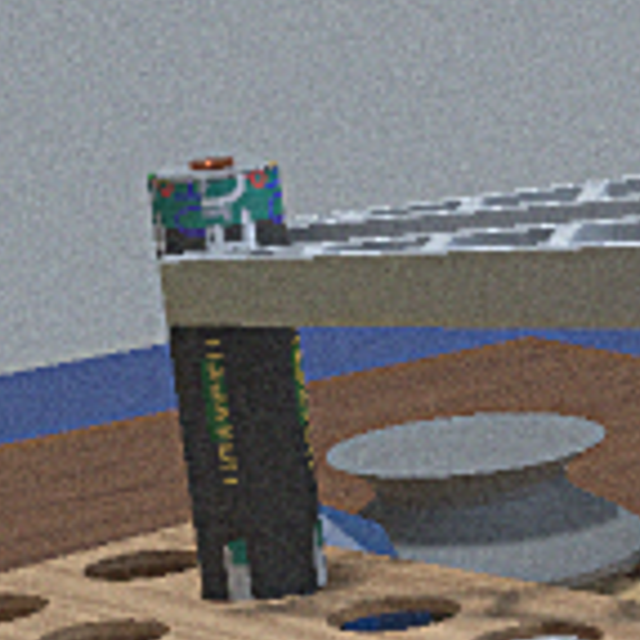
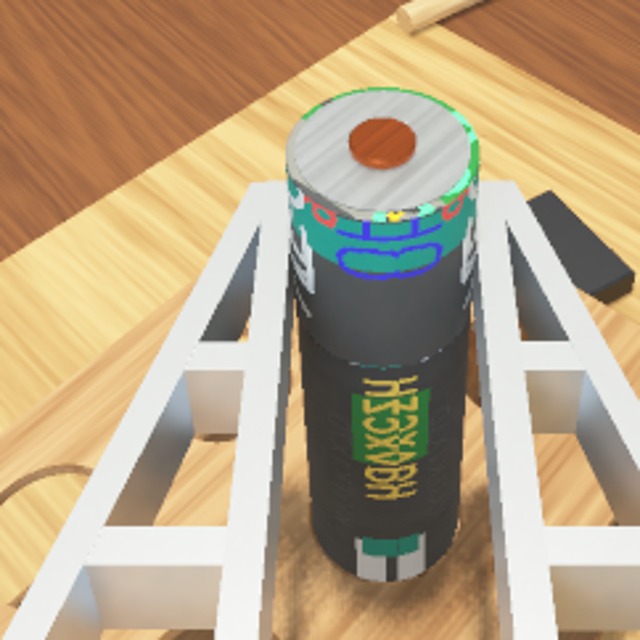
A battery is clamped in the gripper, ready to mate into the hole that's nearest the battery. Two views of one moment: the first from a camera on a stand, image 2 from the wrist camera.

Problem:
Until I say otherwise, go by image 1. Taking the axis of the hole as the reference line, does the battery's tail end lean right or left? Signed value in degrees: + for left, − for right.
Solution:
0.2
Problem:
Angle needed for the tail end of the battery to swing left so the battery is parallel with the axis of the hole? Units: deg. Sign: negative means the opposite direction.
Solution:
-0.2
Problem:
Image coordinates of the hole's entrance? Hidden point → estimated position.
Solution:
(264, 588)
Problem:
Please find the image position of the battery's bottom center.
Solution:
(265, 587)
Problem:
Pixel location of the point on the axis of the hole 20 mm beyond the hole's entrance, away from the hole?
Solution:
(250, 471)
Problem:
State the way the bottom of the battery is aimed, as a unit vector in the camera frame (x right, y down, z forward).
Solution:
[0.07, 0.95, 0.31]
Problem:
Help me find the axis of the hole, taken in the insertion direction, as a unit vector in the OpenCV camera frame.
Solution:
[0.07, 0.95, 0.31]
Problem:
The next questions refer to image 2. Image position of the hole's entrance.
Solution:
(384, 510)
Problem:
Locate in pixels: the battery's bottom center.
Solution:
(385, 510)
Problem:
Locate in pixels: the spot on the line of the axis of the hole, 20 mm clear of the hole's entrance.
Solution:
(383, 426)
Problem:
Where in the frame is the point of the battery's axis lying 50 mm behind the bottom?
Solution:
(383, 273)
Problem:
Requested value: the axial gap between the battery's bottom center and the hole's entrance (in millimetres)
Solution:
0.2 mm
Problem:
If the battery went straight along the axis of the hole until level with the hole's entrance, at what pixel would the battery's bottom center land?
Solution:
(385, 511)
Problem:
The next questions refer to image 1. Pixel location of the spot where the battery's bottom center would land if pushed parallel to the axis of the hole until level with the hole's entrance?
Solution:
(265, 588)
